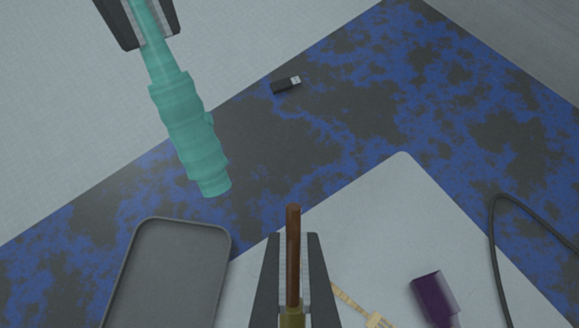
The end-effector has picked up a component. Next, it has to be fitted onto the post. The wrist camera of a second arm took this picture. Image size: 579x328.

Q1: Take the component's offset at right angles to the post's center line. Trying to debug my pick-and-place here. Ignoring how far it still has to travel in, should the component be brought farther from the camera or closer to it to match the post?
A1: Closer

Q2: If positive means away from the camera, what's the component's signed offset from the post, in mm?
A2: +11 mm

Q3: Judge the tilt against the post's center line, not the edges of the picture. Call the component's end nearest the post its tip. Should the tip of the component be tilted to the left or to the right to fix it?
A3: The tip should be tilted to the left.

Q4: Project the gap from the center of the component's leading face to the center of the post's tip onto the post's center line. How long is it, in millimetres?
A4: 2 mm

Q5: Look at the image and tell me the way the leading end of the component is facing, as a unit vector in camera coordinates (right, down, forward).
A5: [0.33, 0.88, 0.34]

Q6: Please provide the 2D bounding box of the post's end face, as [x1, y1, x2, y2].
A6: [286, 202, 300, 208]

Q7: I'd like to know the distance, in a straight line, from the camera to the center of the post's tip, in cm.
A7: 16.5 cm

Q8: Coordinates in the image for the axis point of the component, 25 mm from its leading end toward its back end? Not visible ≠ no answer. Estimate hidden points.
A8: (192, 134)

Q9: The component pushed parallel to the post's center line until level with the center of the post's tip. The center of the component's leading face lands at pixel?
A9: (218, 195)

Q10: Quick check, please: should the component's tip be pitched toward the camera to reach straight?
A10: No

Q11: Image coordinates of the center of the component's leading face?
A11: (217, 190)
